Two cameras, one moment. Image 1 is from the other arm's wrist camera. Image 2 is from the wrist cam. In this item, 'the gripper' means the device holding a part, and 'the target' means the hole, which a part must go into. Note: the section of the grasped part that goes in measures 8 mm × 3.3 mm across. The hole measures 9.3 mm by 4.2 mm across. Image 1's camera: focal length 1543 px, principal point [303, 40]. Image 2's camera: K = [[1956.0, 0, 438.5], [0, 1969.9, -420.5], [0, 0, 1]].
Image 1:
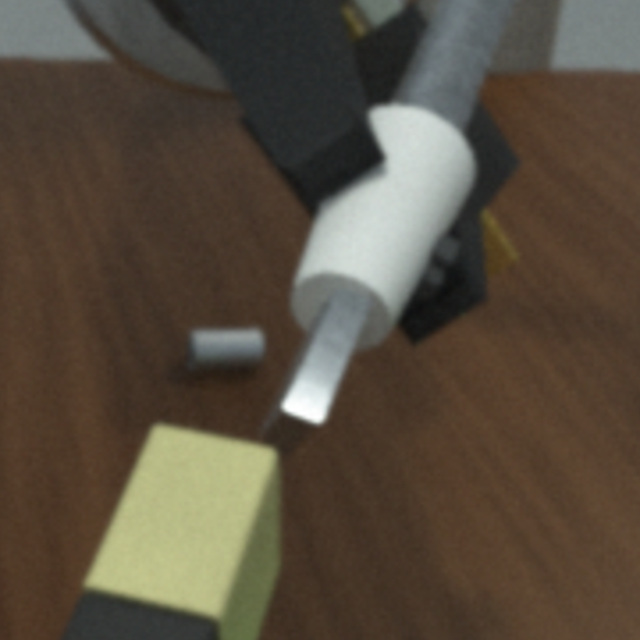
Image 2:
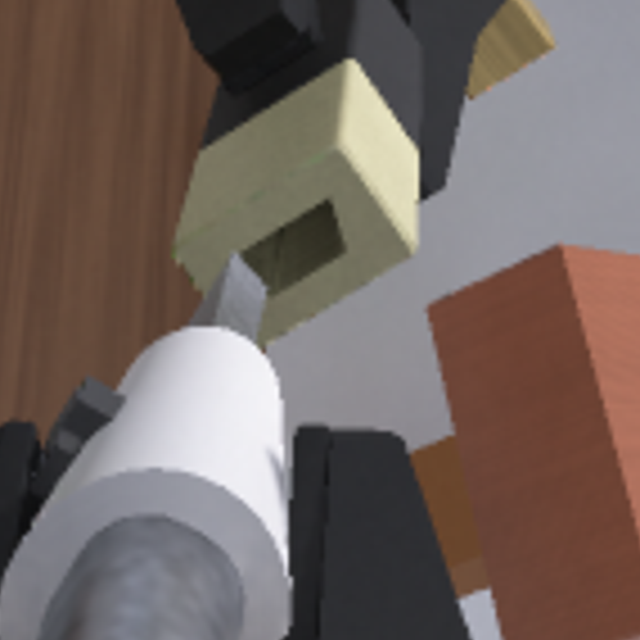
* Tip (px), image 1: [287, 432]
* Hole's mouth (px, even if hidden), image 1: [219, 496]
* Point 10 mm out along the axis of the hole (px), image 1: [253, 404]
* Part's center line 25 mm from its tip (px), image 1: [373, 236]
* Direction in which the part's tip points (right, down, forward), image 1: [-0.34, 0.59, -0.73]
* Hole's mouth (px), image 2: [293, 252]
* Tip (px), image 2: [224, 310]
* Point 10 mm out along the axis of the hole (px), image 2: [282, 324]
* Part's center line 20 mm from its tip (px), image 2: [185, 456]
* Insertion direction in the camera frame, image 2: [0.00, -0.15, 0.99]
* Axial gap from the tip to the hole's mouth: 10.0 mm
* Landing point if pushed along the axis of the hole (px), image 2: [239, 238]
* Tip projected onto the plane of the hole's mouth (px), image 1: [255, 524]

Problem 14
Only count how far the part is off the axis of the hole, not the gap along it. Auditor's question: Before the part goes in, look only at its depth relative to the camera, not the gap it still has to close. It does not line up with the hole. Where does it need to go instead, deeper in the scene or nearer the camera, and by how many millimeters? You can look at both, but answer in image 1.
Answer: Nearer the camera, 1.9 mm

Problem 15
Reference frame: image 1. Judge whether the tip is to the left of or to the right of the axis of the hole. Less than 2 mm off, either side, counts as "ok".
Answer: Right

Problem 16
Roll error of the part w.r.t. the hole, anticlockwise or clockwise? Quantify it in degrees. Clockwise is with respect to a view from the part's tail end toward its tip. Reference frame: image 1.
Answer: 25° anticlockwise

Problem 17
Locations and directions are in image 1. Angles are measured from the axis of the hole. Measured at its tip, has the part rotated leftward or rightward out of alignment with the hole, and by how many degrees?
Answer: Leftward, 4°

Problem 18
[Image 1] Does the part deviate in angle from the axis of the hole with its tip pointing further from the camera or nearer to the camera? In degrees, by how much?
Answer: 5° further

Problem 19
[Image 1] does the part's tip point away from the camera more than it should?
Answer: yes
